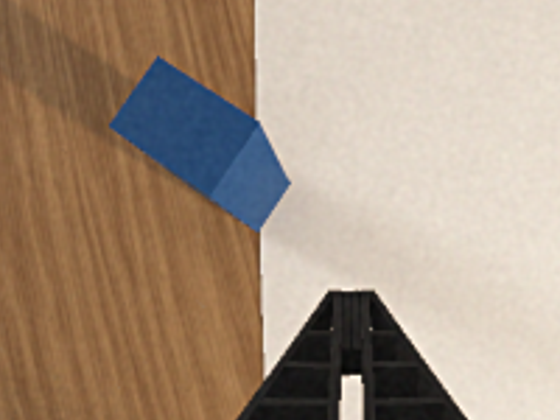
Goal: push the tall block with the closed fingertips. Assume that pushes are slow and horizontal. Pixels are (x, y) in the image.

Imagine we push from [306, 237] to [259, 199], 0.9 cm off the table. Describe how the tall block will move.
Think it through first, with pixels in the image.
In the image, it goes mostly left.
The center of mass is at [216, 160]. Projected to the push's height, it's at [236, 181].
The push's line passes through the center of mass.
Pushing left, through the center of mass, slides it with almost no turn.
Answer: It slides along with almost no turn.
